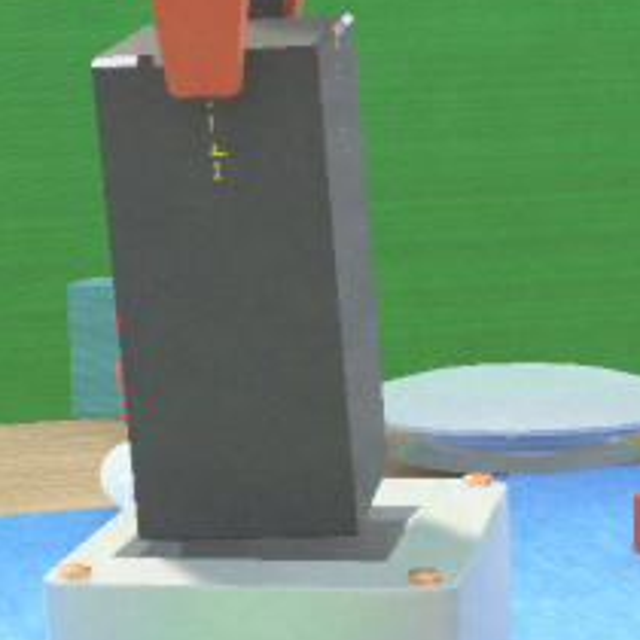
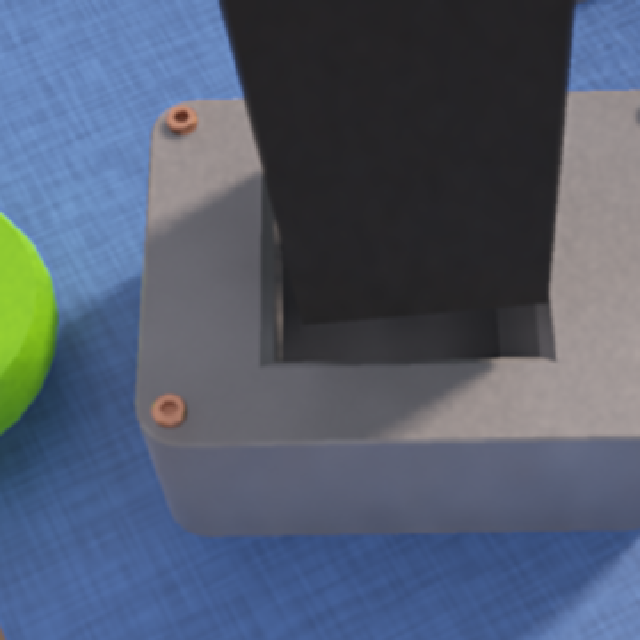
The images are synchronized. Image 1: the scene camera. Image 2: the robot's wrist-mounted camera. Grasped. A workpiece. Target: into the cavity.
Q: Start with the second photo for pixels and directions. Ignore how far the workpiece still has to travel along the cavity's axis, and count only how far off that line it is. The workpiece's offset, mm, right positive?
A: 2 mm

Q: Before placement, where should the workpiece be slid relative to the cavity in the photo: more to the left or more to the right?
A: It should be slid more to the left.

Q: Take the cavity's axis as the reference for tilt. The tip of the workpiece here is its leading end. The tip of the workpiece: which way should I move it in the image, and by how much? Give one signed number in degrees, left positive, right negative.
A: 7°

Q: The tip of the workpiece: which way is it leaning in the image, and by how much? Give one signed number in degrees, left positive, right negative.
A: -7°

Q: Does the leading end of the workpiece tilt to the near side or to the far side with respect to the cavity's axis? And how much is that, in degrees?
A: Near side, 1 degree

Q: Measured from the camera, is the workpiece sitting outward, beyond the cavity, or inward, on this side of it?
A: Outward

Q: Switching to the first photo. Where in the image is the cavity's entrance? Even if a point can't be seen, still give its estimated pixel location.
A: (272, 530)

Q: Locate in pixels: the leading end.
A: (267, 504)

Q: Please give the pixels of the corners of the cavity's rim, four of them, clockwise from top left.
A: (124, 555), (179, 505), (409, 508), (375, 559)

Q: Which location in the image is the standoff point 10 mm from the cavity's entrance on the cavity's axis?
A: (270, 472)

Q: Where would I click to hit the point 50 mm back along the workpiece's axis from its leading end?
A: (241, 218)

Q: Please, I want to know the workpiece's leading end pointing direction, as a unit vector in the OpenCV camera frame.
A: [0.09, 0.98, 0.17]

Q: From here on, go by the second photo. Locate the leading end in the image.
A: (418, 219)

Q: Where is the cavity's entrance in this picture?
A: (402, 241)

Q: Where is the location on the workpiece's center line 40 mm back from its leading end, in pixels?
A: (401, 7)

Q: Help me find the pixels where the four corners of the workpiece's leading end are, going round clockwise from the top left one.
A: (306, 144), (523, 120), (543, 302), (307, 323)

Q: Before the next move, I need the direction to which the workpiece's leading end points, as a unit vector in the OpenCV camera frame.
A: [0.15, 0.40, 0.91]

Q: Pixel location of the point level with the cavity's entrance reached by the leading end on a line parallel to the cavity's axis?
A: (416, 235)

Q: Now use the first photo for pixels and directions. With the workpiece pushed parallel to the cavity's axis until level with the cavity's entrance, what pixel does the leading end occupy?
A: (268, 527)

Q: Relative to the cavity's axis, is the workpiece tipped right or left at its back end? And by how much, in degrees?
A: Left, 3 degrees

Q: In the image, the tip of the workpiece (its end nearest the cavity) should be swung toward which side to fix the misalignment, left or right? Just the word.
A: left
